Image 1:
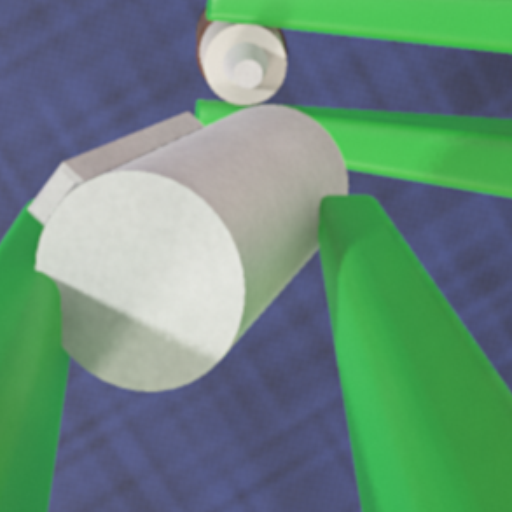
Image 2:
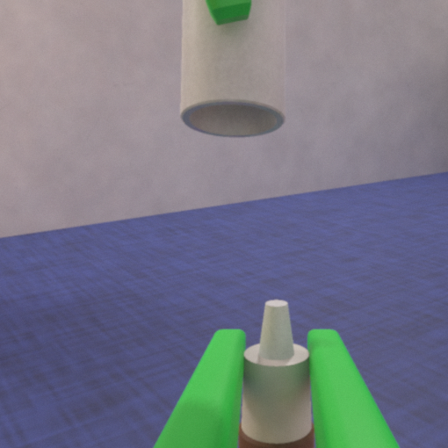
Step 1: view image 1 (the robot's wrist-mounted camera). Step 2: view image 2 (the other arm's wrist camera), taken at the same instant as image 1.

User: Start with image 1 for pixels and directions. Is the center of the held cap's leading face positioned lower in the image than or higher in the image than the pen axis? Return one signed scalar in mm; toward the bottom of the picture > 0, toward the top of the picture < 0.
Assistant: 7.9

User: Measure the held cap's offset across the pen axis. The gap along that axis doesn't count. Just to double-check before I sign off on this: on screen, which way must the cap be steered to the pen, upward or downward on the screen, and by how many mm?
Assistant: Upward, 7.9 mm

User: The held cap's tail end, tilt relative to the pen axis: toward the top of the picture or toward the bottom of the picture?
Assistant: up

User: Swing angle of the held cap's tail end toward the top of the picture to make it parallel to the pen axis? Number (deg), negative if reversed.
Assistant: -2.1

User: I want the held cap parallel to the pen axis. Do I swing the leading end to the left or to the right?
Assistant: left

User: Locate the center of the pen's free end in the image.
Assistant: (248, 74)

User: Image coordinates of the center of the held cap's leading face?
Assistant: (271, 181)

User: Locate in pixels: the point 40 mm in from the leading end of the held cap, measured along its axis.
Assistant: (149, 272)

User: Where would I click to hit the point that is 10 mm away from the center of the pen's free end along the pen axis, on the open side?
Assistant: (251, 84)

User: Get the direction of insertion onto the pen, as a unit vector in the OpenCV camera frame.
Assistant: [-0.01, -0.12, 0.99]

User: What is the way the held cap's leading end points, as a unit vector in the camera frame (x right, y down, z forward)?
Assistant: [0.31, -0.07, 0.95]

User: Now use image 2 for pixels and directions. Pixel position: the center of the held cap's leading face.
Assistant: (233, 121)

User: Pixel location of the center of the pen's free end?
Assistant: (276, 303)

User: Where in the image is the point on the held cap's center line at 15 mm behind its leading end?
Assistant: (234, 40)

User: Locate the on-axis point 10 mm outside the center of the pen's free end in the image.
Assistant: (276, 252)

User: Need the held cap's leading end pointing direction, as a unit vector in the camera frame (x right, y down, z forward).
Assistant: [0.00, 0.99, -0.11]

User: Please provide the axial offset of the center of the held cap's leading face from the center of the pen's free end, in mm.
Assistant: 34.1 mm

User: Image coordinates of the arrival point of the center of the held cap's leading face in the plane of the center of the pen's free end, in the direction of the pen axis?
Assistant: (236, 306)

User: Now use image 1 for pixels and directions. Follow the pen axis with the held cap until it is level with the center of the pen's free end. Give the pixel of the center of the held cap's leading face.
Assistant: (257, 126)

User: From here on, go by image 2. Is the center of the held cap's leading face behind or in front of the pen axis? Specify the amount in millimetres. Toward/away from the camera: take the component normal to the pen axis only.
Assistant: in front, 2.0 mm

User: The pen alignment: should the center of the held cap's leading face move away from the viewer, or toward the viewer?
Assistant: away
